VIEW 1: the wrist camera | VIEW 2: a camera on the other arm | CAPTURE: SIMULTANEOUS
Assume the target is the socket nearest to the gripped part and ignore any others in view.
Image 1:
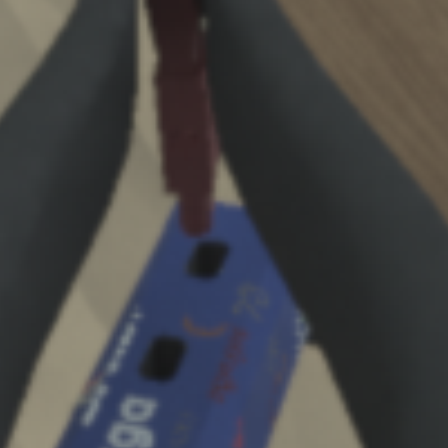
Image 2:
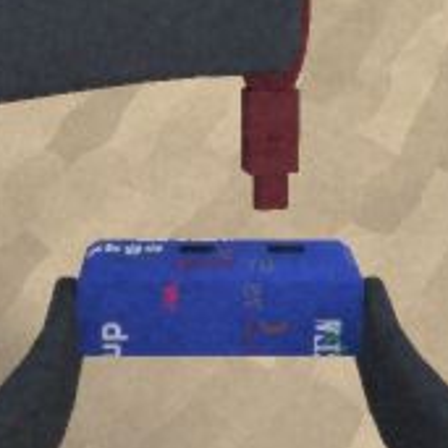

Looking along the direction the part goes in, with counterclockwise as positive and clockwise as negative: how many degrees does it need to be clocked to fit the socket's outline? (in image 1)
-11.9°

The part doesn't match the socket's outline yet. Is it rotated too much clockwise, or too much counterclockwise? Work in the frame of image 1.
It's rotated too much counterclockwise.

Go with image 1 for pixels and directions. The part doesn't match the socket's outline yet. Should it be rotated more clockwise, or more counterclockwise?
It should be rotated more clockwise.

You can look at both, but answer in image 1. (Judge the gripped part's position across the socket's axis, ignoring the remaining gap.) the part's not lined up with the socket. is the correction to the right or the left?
to the right

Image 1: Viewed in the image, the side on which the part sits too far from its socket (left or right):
Left

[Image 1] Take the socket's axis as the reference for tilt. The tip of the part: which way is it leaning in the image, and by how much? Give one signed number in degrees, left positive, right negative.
-3.1°

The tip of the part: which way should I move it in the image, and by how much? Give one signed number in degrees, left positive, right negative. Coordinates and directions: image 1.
3.1°

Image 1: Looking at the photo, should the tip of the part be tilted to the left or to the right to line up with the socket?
To the left.

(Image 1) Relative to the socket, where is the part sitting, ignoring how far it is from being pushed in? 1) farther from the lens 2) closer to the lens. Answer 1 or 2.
2

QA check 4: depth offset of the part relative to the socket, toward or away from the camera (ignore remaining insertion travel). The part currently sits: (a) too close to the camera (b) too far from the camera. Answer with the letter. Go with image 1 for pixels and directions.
a
